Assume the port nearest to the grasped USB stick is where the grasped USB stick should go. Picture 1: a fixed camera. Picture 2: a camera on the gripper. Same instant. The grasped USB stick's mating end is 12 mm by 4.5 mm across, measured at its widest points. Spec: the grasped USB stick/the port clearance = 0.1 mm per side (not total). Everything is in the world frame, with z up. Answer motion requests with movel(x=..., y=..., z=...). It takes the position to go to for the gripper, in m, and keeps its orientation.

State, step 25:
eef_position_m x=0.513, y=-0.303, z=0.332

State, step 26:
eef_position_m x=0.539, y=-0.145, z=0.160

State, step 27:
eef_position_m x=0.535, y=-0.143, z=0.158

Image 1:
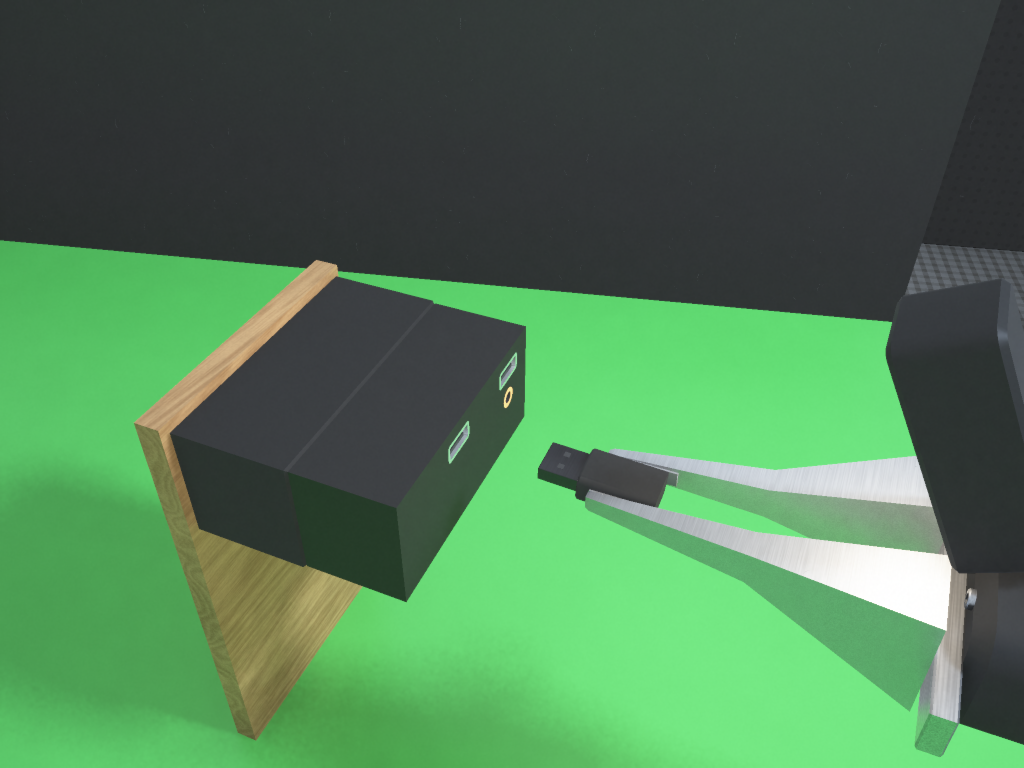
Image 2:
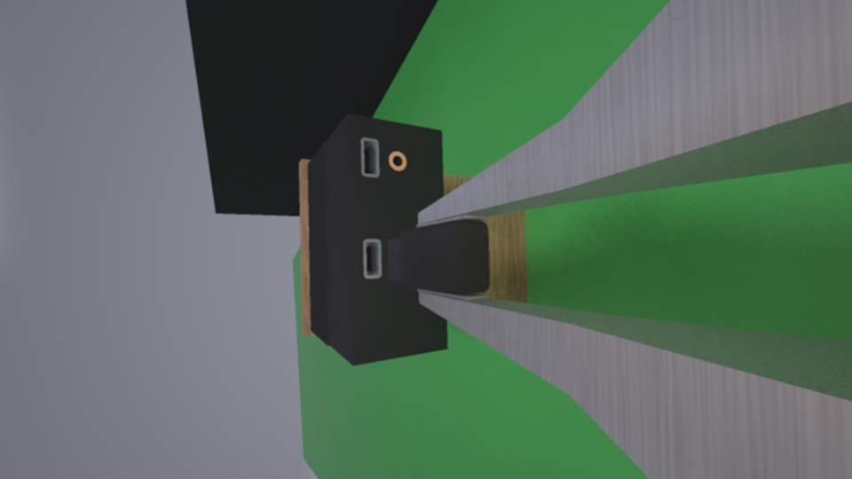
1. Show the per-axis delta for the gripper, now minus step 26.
x=-0.004, y=0.002, z=-0.002

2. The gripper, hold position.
movel(x=0.535, y=-0.143, z=0.158)
